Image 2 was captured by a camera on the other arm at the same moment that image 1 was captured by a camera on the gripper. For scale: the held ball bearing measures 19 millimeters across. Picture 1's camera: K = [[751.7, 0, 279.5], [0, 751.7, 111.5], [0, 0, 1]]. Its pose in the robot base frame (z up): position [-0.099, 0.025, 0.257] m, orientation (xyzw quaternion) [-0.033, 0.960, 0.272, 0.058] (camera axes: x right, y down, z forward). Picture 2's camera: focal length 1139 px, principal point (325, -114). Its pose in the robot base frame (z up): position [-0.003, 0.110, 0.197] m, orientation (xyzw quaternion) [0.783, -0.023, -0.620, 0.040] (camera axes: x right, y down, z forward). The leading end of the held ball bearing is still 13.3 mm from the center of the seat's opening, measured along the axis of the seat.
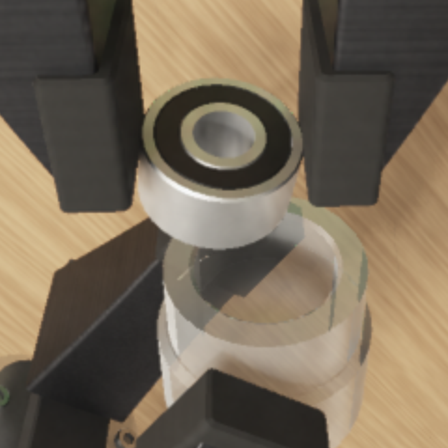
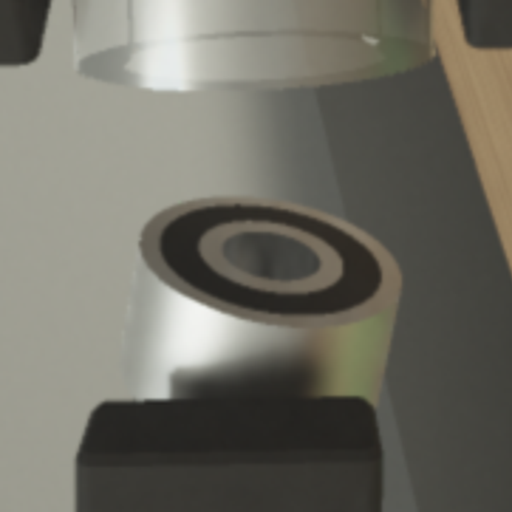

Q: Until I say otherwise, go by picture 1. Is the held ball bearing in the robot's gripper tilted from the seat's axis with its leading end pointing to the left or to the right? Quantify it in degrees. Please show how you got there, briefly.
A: Leading end at (215, 183)
10 mm back along its center line: (224, 129)
If it were straight, that would be at (212, 117)
The difference has a component of 11.8 px to the right
At about 8.71 px/mm, that's 11.8 / 8.71 = 1.4 mm
Its rear end leans asin(1.4 / 10) = 8° that way, so its leading end points to the left
Final answer: Left, 8 degrees

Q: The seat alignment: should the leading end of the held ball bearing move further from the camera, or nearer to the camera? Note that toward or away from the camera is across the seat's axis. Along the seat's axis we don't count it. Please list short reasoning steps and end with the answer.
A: Picture 1: leading end at (215, 183), seat at (265, 262)
Picture 2: leading end at (271, 255), seat at (256, 55)
Let g be the gap along the axis, d the offset away from picture 1's camera, and s the offset to the right in picture 1
s ≈ -6.3 mm
In picture 1 it looks 9.5 mm out along the axis: 0.69 g + 0.73 d + 0.03 s = 9.5
In picture 2 it looks 14.1 mm out along the axis: 0.99 g - 0.16 s = 14.1
Solving: g = 13.2 mm, d = 0.8 mm
Final answer: Nearer

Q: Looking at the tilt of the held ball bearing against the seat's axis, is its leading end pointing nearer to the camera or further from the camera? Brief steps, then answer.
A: If it were straight, the held ball bearing would be seen about 49° from end-on
It's seen about 38° from end-on
Its rear end leans 49 - 38 = 11° nearer to the camera, so its leading end points further from the camera
Final answer: Further

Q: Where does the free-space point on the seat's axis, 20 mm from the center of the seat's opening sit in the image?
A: (267, 143)

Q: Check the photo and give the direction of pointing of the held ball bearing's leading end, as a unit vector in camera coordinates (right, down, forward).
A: [-0.16, 0.68, 0.71]

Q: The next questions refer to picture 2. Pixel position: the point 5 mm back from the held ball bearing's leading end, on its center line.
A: (259, 319)

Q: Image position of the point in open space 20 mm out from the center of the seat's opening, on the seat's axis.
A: (263, 314)

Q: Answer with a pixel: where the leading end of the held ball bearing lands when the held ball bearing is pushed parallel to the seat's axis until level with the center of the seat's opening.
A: (266, 69)

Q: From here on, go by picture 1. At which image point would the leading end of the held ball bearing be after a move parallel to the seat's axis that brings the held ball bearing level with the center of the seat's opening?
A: (218, 259)

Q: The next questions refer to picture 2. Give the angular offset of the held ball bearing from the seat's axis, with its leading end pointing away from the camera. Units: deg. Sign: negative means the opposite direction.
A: -8

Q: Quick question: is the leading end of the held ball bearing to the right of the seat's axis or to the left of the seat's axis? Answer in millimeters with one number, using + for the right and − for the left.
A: 0.7
